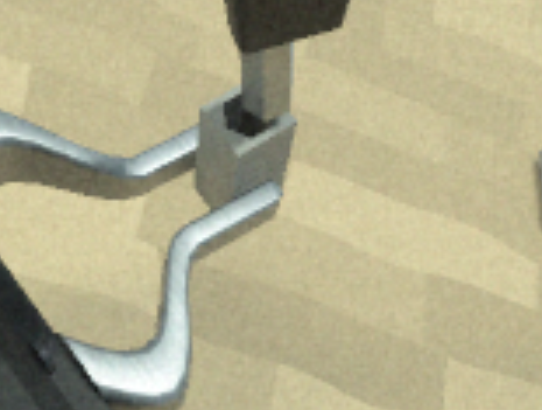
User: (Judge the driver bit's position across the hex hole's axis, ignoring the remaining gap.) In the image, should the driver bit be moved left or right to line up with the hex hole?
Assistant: Left
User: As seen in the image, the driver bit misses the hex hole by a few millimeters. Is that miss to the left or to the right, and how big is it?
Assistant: To the right, 2.5 mm
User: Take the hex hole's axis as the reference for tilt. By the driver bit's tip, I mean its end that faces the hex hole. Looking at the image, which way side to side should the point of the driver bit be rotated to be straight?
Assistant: Left
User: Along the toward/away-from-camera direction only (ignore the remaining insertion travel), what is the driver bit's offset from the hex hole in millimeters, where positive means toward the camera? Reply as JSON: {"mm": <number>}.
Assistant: {"mm": -2.0}
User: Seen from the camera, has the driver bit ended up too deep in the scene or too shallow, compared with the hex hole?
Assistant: Too deep
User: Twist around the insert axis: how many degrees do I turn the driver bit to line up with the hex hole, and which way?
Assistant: 14°, counterclockwise
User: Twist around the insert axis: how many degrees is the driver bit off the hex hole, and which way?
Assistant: 14°, clockwise
